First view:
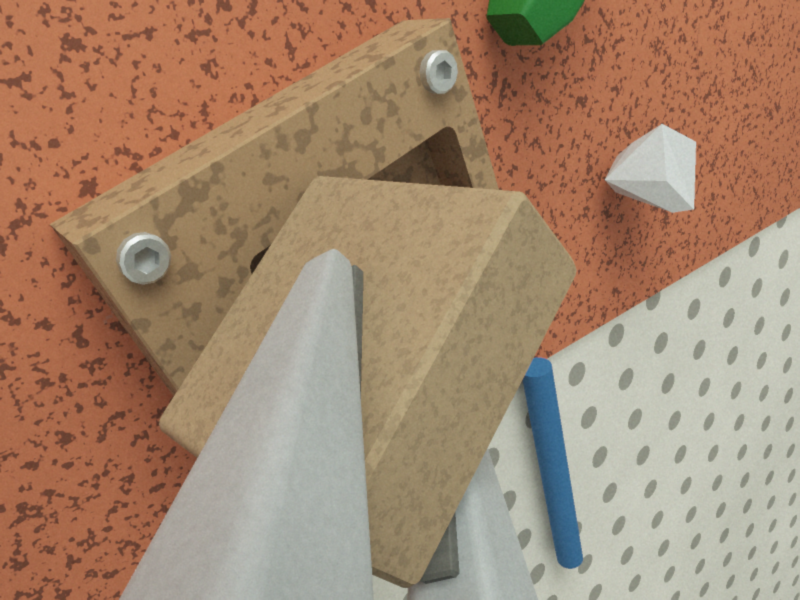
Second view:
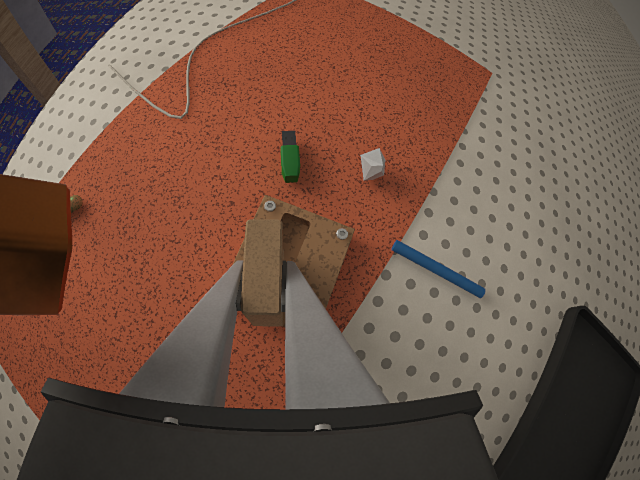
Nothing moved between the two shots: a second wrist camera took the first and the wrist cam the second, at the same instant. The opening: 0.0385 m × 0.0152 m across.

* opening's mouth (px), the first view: [375, 231]
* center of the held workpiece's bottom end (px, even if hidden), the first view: [276, 320]
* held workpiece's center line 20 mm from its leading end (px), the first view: [374, 356]
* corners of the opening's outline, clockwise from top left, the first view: [245, 262], [452, 121], [478, 207], [292, 348]
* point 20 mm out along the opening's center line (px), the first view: [467, 263]
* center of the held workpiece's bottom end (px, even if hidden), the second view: [267, 287]
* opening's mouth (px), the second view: [283, 250]
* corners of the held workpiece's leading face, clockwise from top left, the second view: [255, 251], [281, 251], [281, 325], [253, 324]
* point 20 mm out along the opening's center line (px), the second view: [282, 239]
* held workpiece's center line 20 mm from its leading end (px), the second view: [264, 275]
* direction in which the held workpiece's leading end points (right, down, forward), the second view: [-0.10, 0.39, 0.92]
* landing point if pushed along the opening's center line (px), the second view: [268, 288]
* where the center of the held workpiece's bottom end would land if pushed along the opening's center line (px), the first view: [263, 312]

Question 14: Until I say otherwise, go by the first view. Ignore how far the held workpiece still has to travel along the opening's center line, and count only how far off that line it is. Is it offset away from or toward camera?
Toward

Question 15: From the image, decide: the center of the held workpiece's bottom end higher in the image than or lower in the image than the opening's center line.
lower

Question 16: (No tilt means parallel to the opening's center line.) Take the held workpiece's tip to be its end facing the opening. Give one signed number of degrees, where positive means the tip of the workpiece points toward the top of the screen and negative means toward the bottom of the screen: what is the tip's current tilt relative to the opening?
-7

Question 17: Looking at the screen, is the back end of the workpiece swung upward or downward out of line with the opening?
upward

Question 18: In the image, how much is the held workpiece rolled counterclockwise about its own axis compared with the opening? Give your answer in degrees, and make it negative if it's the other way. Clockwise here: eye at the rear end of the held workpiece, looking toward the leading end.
22
